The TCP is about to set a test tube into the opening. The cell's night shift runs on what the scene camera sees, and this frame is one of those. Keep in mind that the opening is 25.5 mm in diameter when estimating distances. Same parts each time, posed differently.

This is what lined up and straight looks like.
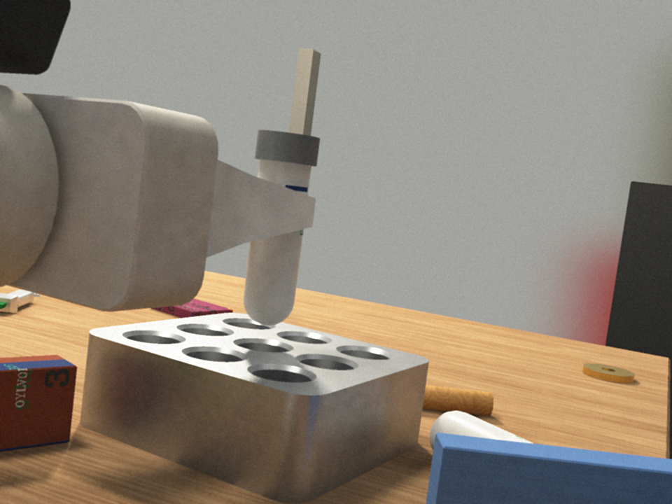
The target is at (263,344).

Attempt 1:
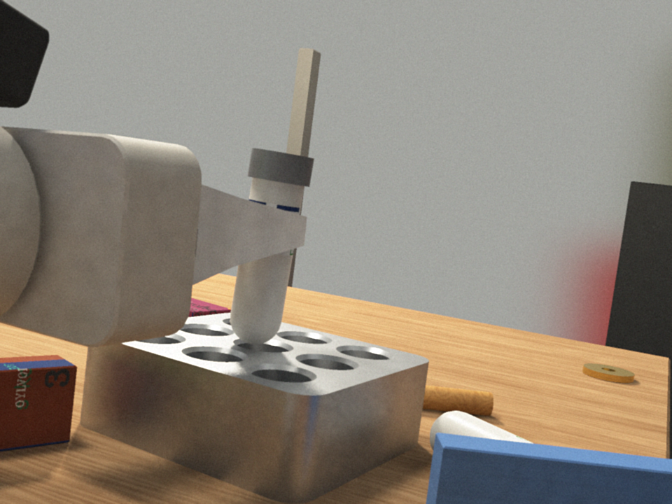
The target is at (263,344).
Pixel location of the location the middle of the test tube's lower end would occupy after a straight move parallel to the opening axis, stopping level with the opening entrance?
(251,344)

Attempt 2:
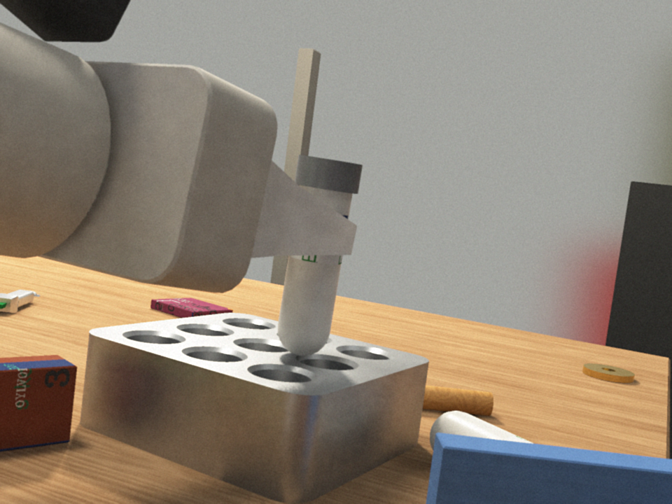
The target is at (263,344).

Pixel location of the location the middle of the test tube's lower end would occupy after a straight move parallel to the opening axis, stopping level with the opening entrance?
(299,354)

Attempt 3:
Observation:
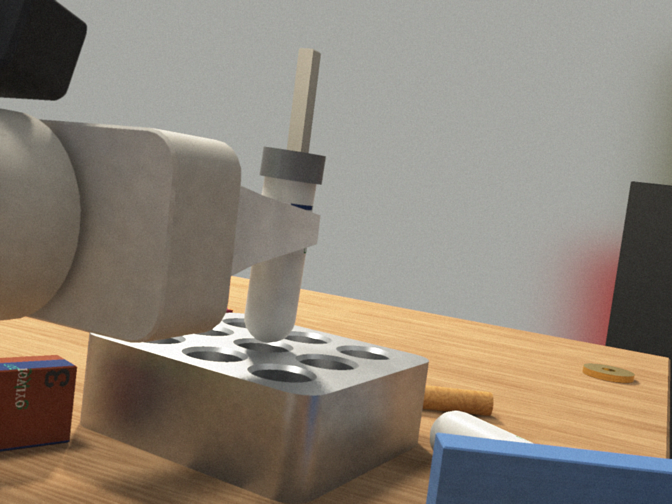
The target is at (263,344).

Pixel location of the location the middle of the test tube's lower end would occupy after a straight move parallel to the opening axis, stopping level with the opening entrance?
(265,346)

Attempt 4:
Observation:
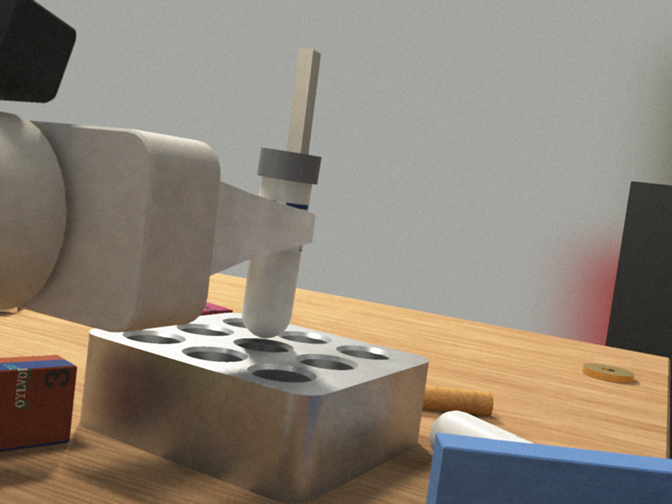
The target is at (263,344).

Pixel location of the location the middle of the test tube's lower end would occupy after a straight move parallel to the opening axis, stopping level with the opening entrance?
(262,341)

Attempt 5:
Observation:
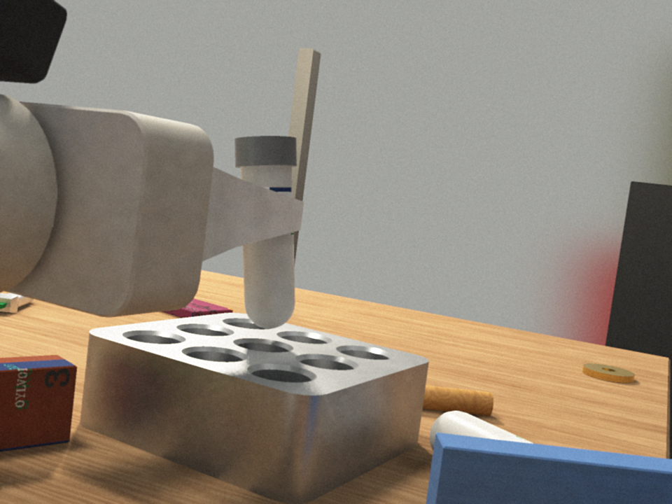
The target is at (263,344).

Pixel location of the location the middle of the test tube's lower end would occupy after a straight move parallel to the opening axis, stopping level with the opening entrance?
(268,343)

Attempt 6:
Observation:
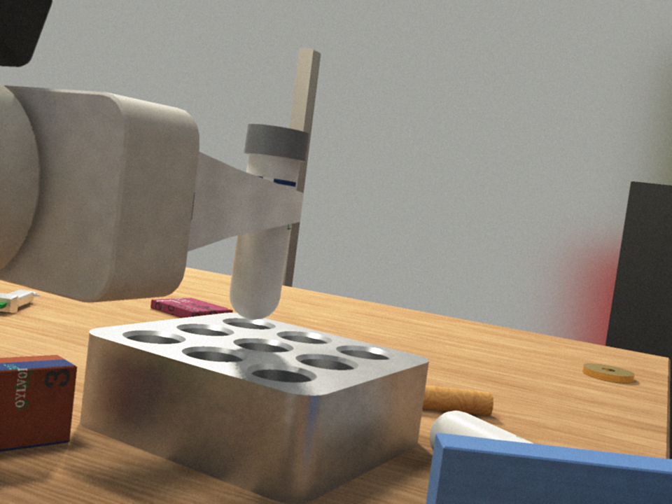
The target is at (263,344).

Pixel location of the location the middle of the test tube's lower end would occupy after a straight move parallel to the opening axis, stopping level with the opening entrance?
(248,343)

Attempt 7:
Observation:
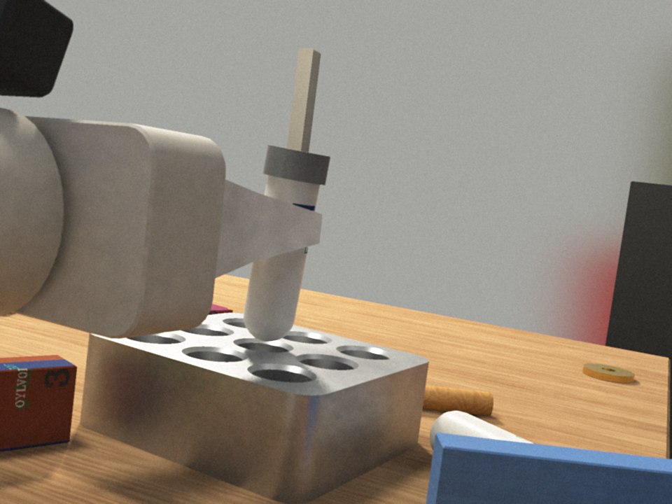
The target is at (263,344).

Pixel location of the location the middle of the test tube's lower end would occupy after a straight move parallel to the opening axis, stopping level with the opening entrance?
(264,346)
